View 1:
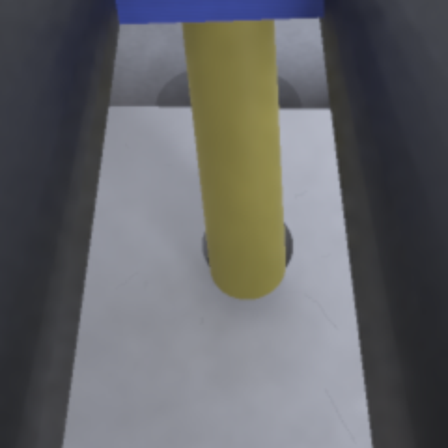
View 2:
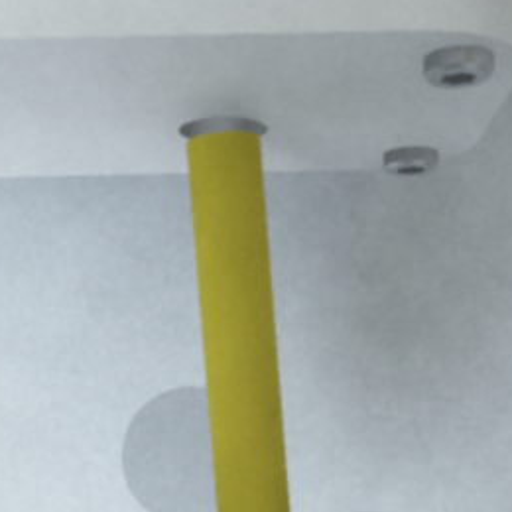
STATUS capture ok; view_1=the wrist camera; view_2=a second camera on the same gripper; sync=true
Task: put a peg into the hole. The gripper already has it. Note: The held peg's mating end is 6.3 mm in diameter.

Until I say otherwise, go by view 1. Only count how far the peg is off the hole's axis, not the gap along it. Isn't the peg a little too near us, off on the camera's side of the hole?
Yes
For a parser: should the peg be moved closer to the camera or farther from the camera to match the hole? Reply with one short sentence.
It should be moved farther from the camera.
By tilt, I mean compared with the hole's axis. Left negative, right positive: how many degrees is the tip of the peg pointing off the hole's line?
3°
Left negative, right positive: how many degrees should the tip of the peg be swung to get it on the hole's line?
-3°
